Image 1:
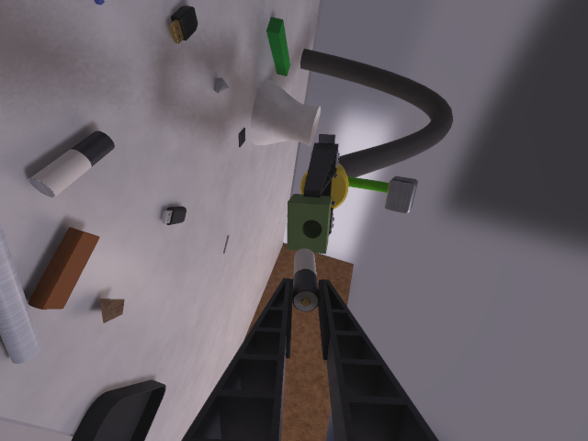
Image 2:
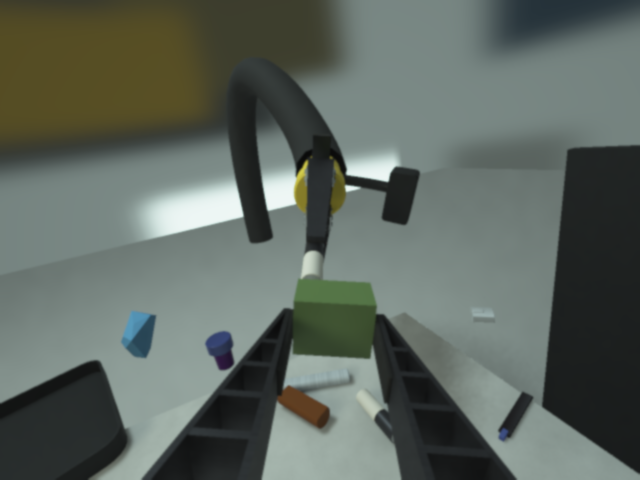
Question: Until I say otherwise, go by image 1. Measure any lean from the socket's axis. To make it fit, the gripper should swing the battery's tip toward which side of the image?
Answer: Right

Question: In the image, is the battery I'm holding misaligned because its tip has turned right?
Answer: No

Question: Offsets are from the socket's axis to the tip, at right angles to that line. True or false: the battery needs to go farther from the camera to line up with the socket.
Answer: False

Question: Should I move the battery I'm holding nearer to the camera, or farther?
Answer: I should move it nearer.
